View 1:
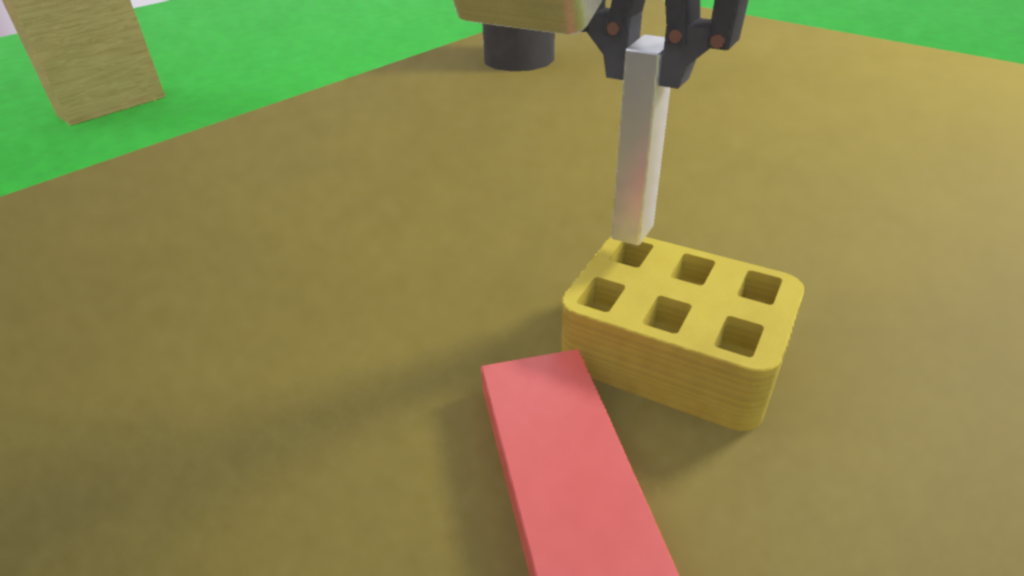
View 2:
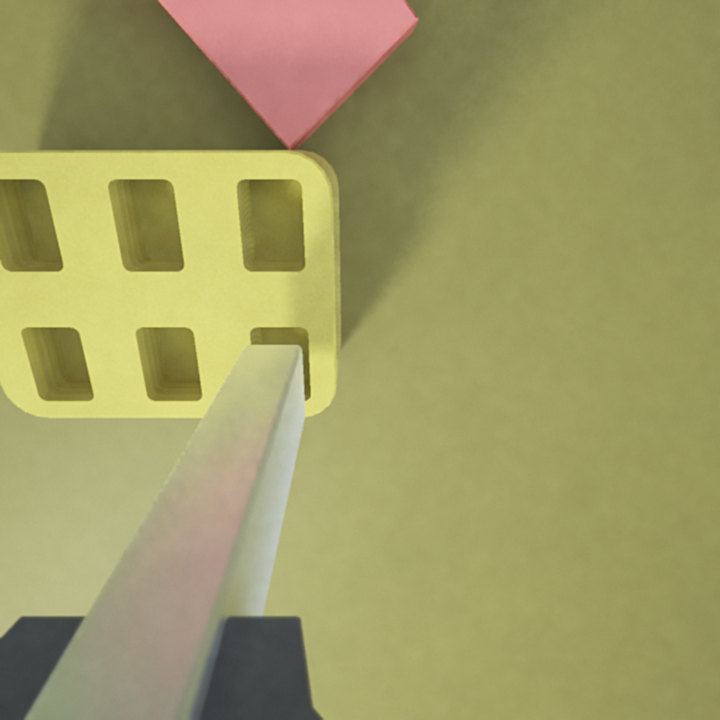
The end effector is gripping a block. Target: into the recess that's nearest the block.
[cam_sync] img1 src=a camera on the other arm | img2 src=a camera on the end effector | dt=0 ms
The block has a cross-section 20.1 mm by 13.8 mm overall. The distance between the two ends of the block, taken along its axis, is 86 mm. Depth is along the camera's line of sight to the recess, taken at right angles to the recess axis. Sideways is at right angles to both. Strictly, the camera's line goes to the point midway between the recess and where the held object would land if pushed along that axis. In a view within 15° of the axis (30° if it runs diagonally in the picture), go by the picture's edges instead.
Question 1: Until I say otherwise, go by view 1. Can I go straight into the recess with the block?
Yes. It's lined up and straight, so push it straight in.
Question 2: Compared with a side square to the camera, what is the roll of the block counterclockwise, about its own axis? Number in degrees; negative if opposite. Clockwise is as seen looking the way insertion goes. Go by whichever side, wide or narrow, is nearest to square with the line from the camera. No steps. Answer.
-18
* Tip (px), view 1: [632, 232]
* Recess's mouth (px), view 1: [631, 252]
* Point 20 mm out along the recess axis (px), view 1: [635, 216]
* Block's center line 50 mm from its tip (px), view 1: [642, 130]
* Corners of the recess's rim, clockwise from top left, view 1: [624, 237], [654, 245], [638, 268], [607, 259]
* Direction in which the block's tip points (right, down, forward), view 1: [0.03, 0.79, 0.61]
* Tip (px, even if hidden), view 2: [275, 382]
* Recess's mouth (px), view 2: [281, 365]
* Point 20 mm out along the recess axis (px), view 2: [268, 400]
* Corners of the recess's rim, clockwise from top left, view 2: [249, 327], [308, 327], [311, 401], [255, 401]
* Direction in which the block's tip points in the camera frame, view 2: [0.00, -0.39, 0.92]
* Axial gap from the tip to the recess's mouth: 11.4 mm
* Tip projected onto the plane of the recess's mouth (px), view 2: [282, 363]
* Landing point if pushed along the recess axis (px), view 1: [630, 252]
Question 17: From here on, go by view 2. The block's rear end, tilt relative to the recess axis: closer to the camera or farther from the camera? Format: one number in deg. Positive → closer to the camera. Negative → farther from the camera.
0
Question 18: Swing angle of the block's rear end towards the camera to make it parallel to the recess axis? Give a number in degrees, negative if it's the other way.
0
